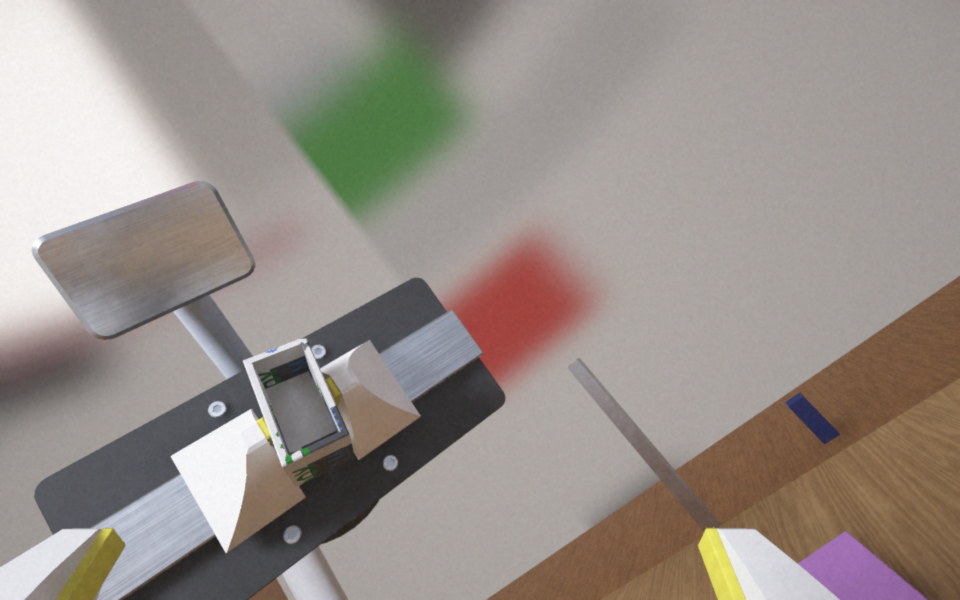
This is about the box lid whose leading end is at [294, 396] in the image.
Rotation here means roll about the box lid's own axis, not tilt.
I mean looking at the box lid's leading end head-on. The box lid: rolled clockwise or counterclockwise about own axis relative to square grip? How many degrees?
9° clockwise
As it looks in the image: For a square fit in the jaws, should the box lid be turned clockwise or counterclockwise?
counterclockwise
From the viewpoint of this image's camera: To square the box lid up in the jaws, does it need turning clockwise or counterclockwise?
counterclockwise
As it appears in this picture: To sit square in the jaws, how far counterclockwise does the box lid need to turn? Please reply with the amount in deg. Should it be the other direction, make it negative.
9
